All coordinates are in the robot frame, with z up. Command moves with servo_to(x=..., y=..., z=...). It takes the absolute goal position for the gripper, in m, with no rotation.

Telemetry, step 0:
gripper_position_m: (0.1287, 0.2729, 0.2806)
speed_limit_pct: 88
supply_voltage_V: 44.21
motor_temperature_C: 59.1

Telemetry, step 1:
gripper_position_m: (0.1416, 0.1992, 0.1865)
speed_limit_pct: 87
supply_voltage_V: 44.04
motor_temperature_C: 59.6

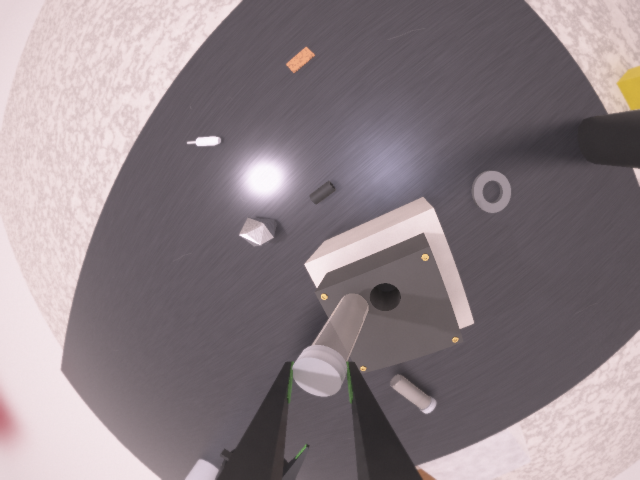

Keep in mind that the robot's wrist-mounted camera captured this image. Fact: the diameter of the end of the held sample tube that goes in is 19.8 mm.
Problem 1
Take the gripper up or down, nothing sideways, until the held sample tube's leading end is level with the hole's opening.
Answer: servo_to(x=0.1416, y=0.1992, z=0.1747)
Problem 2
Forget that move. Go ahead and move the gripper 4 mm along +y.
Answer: servo_to(x=0.1416, y=0.2032, z=0.1865)
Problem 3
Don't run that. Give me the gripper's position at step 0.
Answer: (0.1287, 0.2729, 0.2806)
